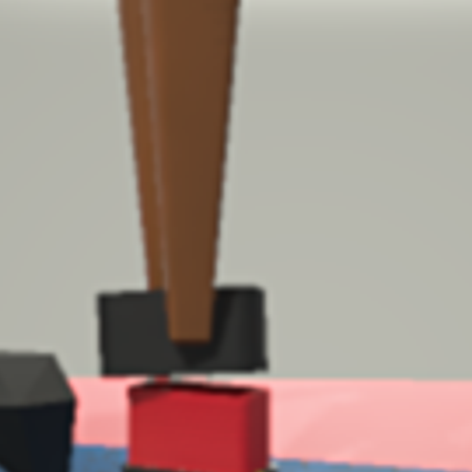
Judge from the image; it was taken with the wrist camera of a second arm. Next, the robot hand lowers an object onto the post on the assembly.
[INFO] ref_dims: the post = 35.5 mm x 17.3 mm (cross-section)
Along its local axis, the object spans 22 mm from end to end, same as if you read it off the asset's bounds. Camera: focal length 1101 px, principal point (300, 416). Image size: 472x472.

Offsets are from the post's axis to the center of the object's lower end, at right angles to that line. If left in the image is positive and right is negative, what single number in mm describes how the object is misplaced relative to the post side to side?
+3.4 mm

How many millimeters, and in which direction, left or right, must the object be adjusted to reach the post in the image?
3.4 mm, right

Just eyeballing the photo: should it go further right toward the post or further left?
It should go further right.

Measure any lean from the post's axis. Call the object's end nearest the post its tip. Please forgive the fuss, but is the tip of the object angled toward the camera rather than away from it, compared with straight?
Yes

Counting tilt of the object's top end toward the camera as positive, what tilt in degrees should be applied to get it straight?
10°

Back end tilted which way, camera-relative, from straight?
Away from the camera.
